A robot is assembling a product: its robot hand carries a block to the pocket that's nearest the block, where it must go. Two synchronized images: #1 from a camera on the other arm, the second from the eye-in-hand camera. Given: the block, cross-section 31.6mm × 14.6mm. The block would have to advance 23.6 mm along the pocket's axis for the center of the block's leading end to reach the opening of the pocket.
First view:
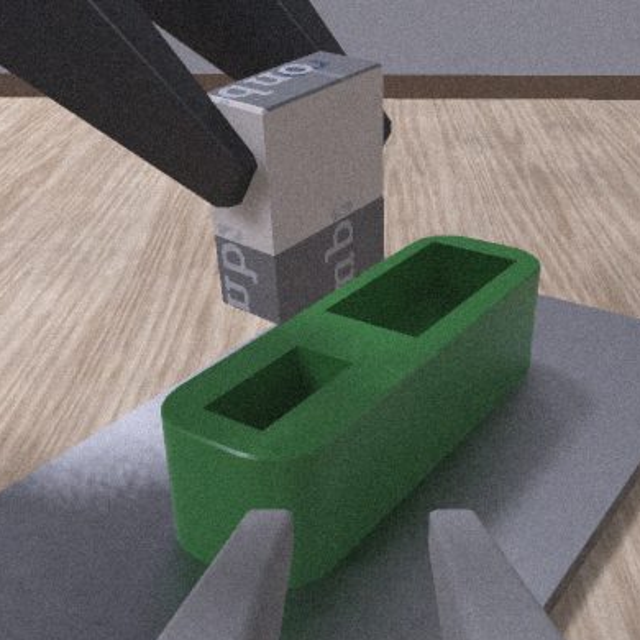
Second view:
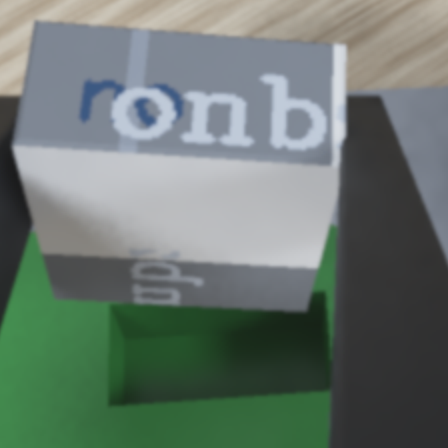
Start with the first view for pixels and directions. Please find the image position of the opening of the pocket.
[281, 384]
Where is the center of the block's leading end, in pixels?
[306, 282]
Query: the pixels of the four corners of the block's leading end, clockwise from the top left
[227, 303], [329, 244], [380, 262], [280, 325]
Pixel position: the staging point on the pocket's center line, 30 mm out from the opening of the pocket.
[274, 251]
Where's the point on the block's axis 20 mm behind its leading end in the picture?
[300, 186]
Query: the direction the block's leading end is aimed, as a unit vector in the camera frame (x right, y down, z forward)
[0.02, 0.81, 0.58]
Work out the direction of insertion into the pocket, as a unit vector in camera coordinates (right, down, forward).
[0.00, 0.86, 0.51]
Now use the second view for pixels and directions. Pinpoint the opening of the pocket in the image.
[220, 347]
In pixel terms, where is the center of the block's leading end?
[186, 254]
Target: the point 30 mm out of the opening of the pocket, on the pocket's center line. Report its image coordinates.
[206, 272]
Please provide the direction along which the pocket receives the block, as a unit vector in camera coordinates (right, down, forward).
[-0.06, 0.45, 0.89]
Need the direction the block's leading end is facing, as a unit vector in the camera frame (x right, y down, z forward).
[-0.14, 0.48, 0.87]
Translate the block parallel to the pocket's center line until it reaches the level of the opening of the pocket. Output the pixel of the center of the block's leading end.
[199, 314]
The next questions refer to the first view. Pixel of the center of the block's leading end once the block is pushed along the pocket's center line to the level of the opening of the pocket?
[309, 385]
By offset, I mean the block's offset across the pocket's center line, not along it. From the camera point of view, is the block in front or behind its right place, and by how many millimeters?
In front, 0.8 mm
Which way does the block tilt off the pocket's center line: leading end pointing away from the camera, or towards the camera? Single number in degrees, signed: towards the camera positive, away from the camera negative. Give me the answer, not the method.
-5
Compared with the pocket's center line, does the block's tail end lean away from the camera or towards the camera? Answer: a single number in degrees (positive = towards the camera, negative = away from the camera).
5
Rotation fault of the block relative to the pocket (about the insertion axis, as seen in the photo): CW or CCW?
CW
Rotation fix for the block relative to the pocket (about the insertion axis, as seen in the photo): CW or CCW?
CCW
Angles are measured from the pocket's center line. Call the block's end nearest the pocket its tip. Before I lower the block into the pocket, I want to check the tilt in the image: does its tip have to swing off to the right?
No
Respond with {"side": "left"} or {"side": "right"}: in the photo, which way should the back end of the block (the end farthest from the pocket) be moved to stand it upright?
{"side": "right"}
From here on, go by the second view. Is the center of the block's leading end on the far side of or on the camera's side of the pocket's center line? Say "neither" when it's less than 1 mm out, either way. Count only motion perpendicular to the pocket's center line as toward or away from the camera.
far side
